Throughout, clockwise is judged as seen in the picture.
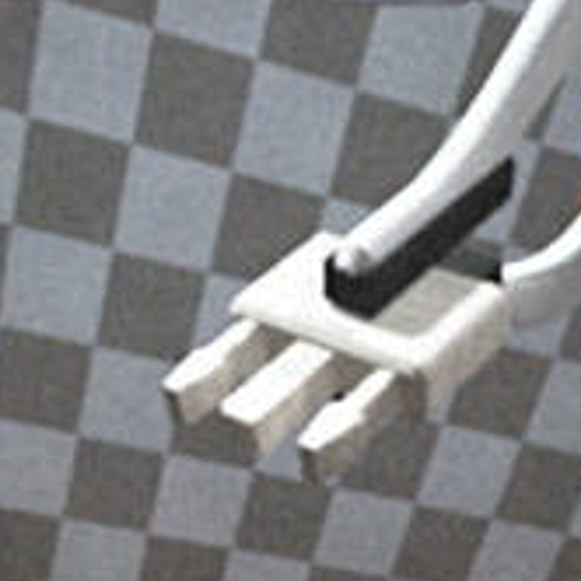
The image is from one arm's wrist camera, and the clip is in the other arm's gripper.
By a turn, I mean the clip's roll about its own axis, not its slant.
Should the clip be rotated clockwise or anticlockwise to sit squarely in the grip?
clockwise
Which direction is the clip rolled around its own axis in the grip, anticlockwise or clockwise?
anticlockwise
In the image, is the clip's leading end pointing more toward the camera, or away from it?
toward
